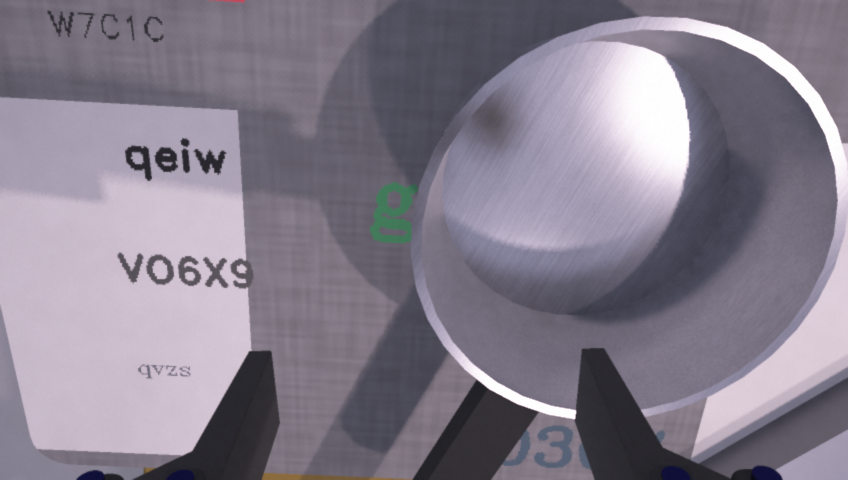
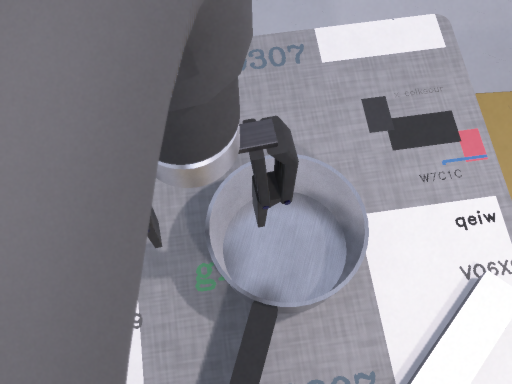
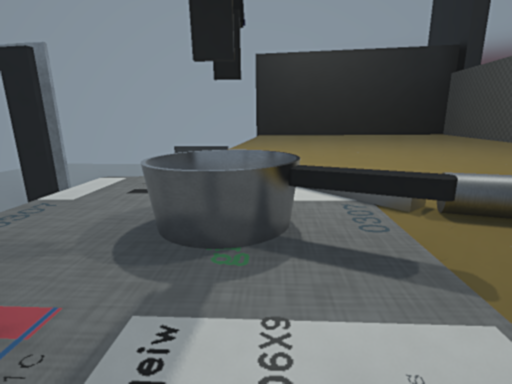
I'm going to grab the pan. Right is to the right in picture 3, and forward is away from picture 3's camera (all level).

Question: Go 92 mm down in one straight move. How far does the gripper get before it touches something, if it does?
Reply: All the way
